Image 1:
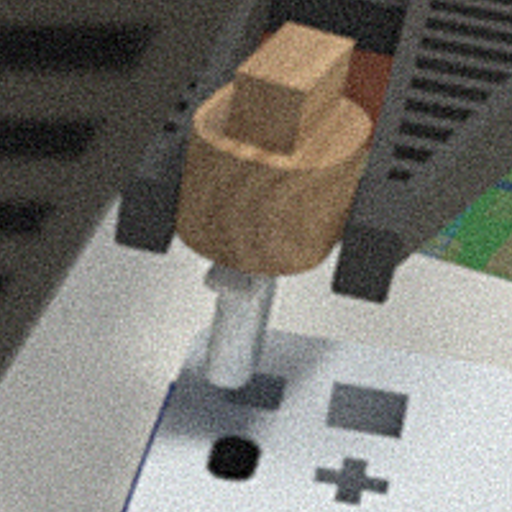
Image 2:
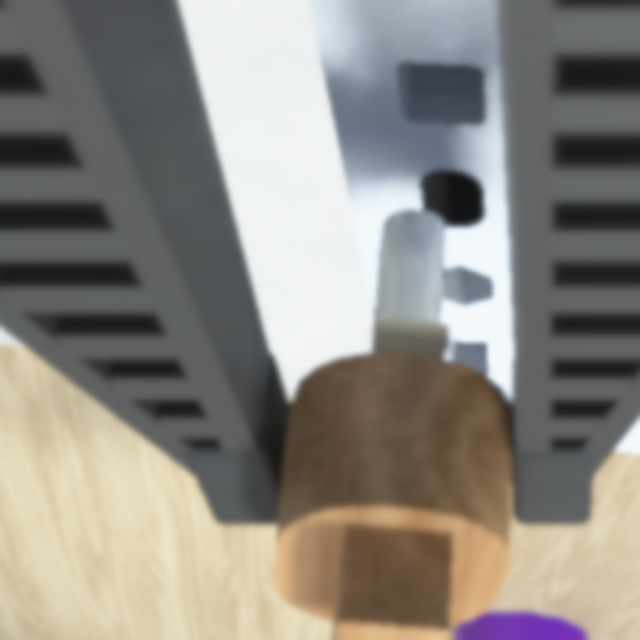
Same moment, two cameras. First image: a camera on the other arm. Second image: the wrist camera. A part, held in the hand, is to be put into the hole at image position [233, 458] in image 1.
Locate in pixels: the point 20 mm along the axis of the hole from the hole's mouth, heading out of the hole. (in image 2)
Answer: x=436, y=330
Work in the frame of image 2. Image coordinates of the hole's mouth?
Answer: x=453, y=200
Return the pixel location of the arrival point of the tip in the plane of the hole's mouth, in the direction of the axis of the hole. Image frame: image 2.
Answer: x=423, y=159
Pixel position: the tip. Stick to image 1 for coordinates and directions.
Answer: x=230, y=368
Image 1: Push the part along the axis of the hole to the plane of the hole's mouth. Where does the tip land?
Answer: x=223, y=426
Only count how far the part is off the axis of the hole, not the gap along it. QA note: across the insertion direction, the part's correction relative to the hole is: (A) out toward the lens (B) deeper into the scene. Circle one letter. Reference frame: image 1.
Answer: A
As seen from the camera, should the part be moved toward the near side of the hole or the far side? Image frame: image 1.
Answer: near
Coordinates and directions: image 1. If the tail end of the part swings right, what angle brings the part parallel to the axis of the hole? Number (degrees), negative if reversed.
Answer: -4
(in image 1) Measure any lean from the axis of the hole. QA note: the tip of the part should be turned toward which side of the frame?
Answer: Right
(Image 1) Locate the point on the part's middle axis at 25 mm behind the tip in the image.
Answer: x=258, y=236
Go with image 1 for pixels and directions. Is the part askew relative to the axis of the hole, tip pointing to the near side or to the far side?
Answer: Near side
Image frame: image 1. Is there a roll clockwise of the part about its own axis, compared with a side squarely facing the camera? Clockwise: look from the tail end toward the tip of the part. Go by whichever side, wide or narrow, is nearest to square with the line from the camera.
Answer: Yes
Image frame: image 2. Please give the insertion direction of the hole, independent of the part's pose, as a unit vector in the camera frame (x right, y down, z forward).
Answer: [0.07, -0.88, 0.46]
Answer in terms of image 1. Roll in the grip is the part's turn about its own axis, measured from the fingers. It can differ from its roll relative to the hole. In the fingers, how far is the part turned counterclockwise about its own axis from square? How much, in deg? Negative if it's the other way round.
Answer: -11
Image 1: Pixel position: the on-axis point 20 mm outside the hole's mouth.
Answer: x=245, y=360
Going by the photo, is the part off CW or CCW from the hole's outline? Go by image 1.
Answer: It's off 11° CW.
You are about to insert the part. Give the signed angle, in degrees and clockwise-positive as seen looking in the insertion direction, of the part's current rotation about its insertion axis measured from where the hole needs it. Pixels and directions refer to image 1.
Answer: +11°
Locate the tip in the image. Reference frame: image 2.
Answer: x=412, y=238
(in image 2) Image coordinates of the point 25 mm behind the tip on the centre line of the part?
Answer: x=400, y=415
